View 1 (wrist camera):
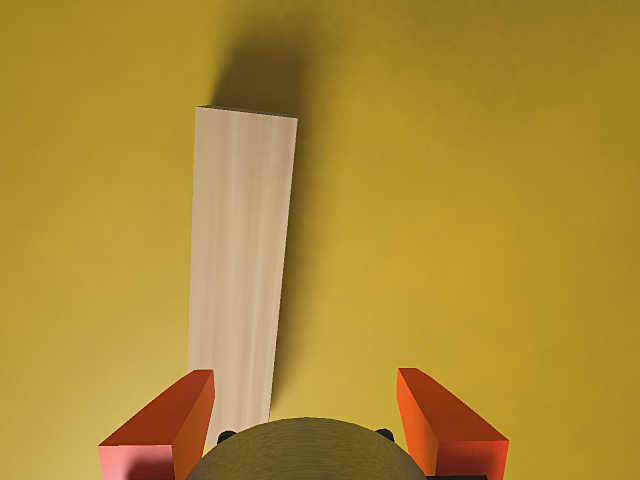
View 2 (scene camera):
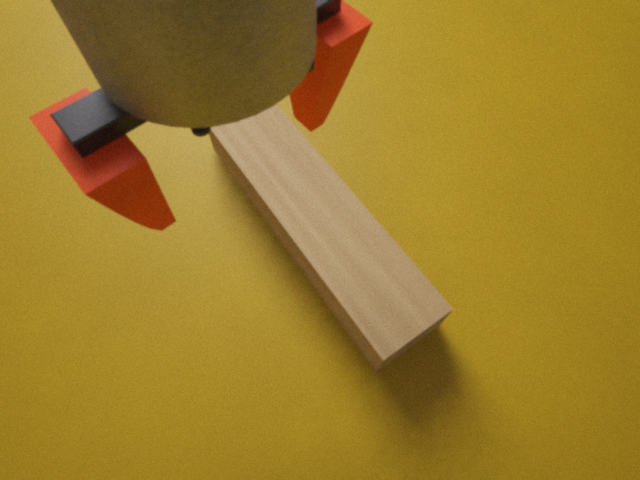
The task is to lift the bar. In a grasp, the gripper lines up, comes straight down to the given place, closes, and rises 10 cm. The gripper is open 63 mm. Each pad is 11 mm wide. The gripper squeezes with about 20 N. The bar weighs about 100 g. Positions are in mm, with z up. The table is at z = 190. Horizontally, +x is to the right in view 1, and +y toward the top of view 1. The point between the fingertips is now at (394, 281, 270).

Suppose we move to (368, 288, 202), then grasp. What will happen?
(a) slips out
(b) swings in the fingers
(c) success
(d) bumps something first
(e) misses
c

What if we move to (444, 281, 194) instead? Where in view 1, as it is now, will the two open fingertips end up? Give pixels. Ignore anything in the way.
(342, 290) and (466, 290)

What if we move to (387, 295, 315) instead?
(143, 445) and (404, 441)

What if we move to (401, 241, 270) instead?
(240, 475) and (409, 473)

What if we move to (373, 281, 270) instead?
(152, 383) and (336, 382)

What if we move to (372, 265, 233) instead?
(181, 364) and (328, 363)

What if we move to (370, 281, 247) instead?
(164, 347) and (326, 346)

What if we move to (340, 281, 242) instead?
(91, 343) and (251, 342)
